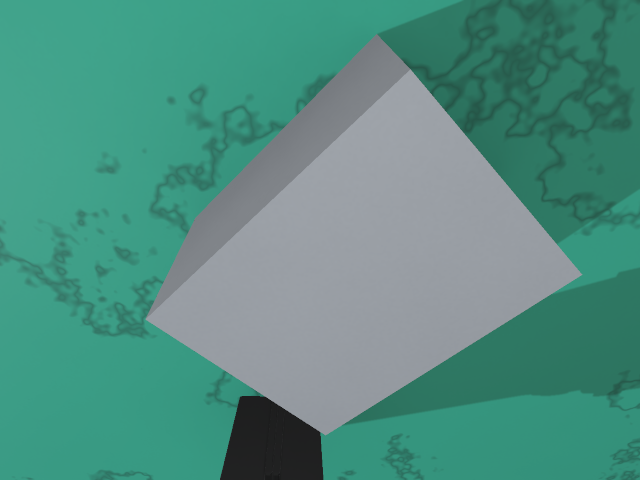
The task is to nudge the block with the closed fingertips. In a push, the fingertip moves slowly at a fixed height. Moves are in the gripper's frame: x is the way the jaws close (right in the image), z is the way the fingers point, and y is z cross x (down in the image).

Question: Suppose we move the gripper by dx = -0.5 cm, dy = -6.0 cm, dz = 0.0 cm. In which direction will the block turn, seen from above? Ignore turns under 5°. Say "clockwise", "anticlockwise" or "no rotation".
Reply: clockwise
